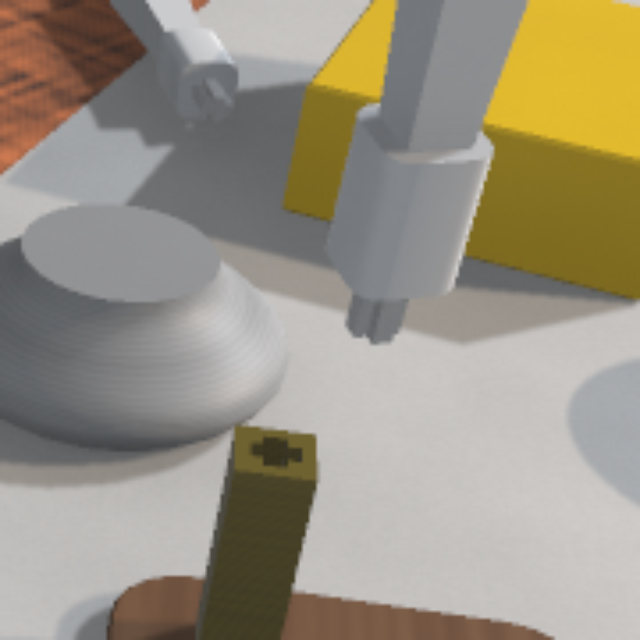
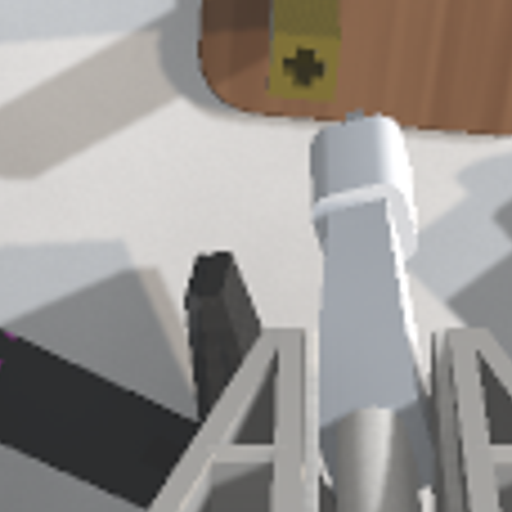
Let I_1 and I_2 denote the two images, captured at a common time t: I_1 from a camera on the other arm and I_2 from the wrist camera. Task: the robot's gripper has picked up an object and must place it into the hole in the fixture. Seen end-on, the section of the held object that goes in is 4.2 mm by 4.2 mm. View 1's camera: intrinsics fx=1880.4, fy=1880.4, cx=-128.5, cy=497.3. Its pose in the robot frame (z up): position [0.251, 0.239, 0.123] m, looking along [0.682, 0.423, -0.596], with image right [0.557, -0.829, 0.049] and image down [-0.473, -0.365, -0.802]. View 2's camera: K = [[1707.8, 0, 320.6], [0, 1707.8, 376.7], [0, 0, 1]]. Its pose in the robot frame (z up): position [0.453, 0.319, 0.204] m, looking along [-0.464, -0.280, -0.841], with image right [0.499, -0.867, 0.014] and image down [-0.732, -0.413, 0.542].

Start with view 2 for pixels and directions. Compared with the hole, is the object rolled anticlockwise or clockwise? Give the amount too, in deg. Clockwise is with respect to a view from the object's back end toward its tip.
Unclear from this view: probably between 1.0 deg clockwise and 28.0 deg anticlockwise. I'd look again from closer, or from another side.
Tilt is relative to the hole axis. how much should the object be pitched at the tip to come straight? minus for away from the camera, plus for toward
-5.1°
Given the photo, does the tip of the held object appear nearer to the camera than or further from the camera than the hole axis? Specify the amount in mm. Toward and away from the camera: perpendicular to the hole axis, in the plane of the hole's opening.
Further, 1.1 mm
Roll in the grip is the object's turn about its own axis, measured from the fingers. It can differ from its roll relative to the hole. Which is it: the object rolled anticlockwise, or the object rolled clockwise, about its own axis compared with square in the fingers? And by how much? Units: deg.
Unclear from this view: somewhere between 3.0 deg clockwise and 27.0 deg anticlockwise. A closer look or another angle would help.
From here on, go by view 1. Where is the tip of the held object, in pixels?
(371, 329)
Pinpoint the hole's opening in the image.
(275, 452)
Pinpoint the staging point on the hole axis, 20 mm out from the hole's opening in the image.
(317, 257)
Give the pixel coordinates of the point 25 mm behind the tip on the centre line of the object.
(442, 67)
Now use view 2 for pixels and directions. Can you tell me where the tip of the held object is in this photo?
(359, 127)
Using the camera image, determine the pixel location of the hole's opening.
(304, 68)
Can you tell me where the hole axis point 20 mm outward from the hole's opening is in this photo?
(305, 145)
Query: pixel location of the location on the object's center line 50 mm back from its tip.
(376, 437)
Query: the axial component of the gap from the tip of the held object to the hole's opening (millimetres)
13.9 mm
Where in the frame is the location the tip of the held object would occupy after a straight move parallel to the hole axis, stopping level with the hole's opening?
(355, 74)
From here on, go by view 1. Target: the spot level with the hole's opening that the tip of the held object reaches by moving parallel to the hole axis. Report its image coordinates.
(339, 462)
